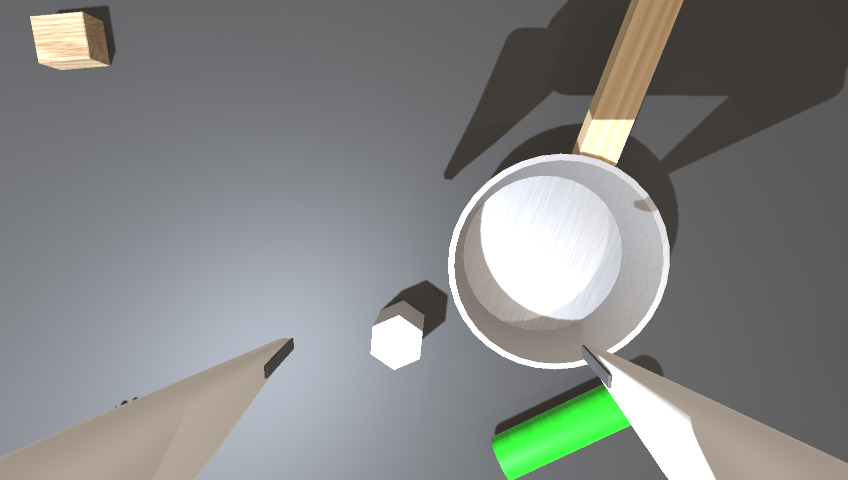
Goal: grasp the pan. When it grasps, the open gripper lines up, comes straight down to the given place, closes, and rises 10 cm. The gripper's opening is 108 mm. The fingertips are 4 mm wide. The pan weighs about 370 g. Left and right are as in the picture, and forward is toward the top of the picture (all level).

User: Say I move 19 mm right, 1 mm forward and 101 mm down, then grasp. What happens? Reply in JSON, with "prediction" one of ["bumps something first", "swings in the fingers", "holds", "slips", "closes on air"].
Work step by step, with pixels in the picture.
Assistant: Open fingertips: [381, 279] and [554, 283]
Their height above the table: 22 mm
Way in: clear.
The fingers overlap it by 17 mm from their tips.
Width at the pads: 8 mm
Once gripped, the pads press on it about 15° from head-on.
Weight: about 370 g
Center of mass: [550, 245], 64 mm horizontally from the middle of where it's gripped
That's more twist than the pads can resist.
Answer: {"prediction": "swings in the fingers"}

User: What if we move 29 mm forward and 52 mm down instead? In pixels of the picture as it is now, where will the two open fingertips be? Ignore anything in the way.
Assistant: [328, 246] and [546, 250]

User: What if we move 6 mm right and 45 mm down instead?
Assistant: [339, 307] and [560, 312]

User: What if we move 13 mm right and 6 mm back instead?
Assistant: [328, 358] and [616, 365]

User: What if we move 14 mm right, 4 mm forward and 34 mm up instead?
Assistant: [297, 375] and [674, 385]

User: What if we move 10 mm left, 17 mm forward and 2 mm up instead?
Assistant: [264, 301] and [558, 308]

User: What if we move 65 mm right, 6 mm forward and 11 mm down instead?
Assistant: [463, 320] and [739, 326]

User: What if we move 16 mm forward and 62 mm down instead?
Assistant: [334, 268] and [540, 272]

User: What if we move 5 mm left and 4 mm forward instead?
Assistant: [279, 331] and [567, 338]
